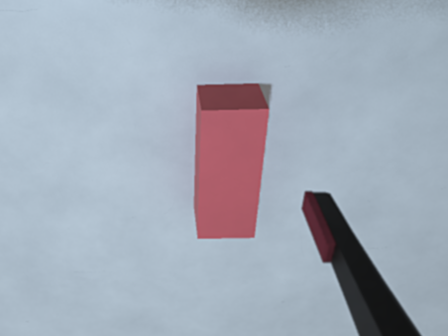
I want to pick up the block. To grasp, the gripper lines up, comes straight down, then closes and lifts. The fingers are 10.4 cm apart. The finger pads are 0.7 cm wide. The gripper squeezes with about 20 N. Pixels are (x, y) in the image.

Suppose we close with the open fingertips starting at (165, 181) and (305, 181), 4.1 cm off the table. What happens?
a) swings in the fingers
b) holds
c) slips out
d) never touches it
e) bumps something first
d
